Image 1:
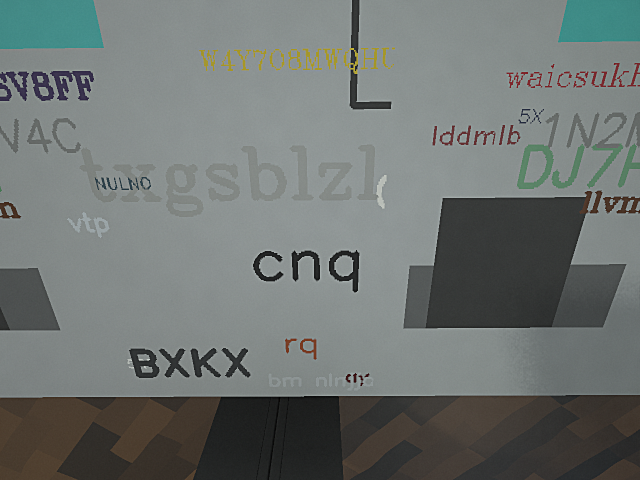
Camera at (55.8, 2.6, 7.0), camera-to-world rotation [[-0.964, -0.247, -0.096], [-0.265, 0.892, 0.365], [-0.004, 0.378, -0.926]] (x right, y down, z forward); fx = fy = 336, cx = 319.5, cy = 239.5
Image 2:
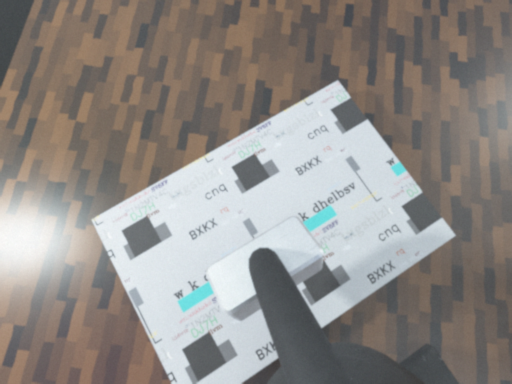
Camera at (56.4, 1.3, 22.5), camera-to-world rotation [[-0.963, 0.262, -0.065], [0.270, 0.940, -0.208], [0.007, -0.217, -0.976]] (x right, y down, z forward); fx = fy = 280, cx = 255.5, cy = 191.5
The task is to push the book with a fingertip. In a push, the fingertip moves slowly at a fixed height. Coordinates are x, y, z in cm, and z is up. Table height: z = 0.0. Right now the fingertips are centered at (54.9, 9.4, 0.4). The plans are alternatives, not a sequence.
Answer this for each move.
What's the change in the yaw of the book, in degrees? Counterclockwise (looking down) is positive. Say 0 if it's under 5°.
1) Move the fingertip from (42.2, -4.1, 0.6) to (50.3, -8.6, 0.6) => 26
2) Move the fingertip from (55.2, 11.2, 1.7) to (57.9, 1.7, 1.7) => -17
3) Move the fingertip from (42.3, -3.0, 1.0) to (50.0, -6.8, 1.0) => 24
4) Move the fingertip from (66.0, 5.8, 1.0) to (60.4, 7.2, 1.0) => 15
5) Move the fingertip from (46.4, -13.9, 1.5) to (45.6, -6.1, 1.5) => -15
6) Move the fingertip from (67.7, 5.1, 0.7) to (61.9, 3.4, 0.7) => 0
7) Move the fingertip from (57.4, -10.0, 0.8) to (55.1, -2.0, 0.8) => 0
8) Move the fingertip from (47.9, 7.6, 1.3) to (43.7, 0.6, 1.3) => 18
